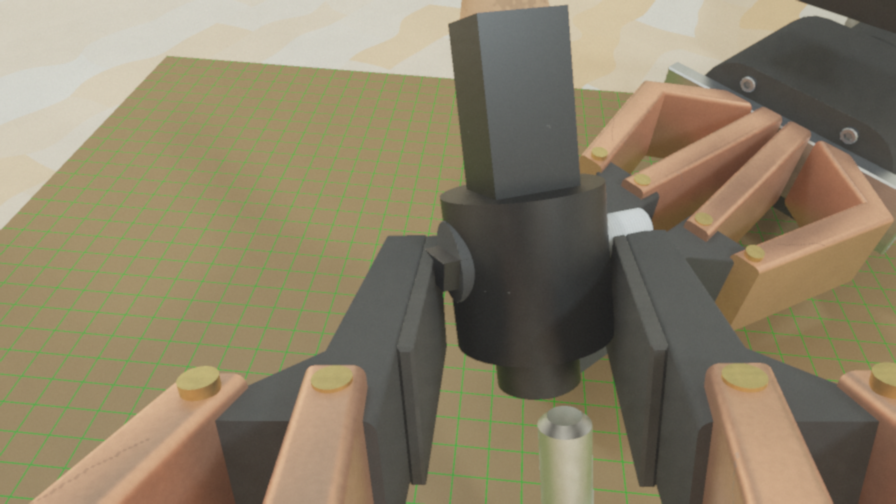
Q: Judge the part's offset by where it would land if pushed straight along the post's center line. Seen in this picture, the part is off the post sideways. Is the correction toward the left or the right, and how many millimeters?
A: Toward the right, 4.1 mm
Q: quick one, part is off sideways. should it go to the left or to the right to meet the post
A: to the right
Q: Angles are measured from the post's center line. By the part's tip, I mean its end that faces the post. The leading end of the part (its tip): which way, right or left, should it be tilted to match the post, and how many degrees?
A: Left, 3°
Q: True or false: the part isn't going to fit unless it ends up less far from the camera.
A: True
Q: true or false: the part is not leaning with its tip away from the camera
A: true
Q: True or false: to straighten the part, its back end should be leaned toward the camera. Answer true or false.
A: true
